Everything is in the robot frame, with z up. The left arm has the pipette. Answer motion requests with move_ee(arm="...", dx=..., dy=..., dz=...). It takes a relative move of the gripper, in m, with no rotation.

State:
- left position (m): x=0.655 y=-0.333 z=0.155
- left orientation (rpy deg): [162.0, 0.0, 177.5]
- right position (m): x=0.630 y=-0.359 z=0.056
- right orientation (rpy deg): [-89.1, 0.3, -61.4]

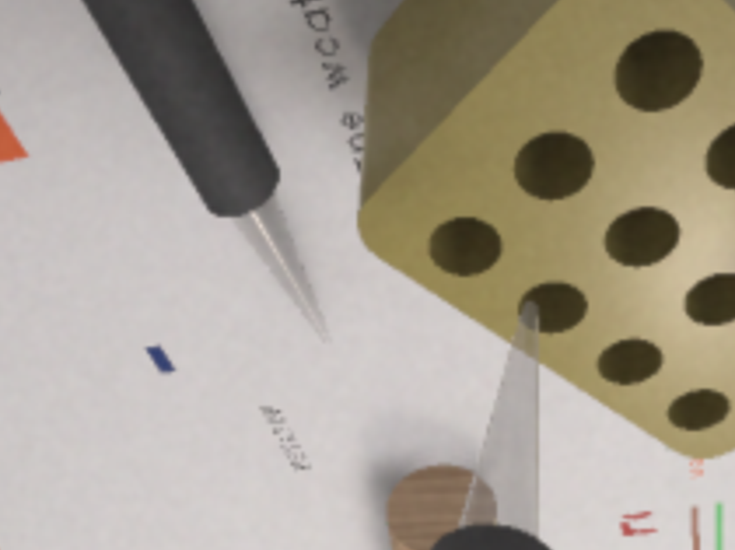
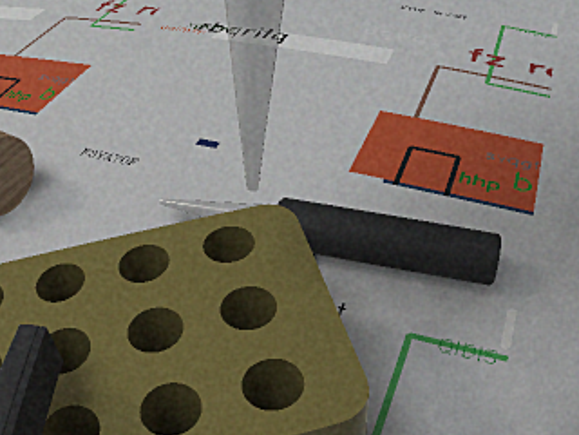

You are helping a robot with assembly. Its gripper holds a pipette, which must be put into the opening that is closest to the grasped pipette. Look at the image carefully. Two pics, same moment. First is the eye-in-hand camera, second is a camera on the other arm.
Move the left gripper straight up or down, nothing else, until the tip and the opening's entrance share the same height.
move_ee(arm="left", dx=0.000, dy=0.000, dz=-0.031)
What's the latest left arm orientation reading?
[162.0, 0.0, 177.5]
